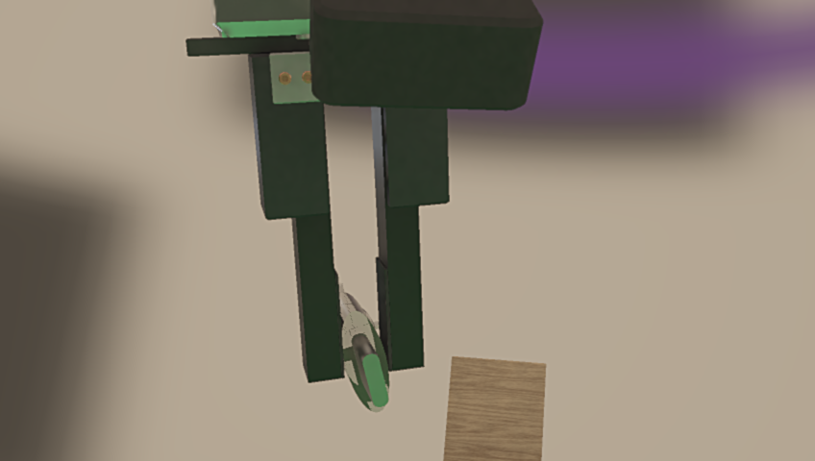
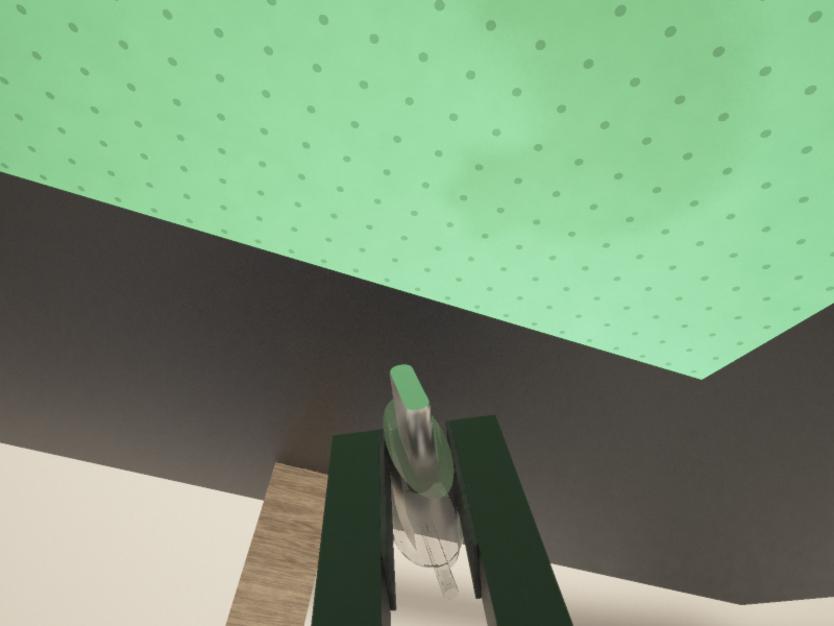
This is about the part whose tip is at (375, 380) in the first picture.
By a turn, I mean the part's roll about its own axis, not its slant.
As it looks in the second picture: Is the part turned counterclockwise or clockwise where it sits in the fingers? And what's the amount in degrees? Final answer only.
10.5 degrees counterclockwise
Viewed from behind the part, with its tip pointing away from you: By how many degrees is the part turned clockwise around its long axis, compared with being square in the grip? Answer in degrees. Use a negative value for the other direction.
10.5
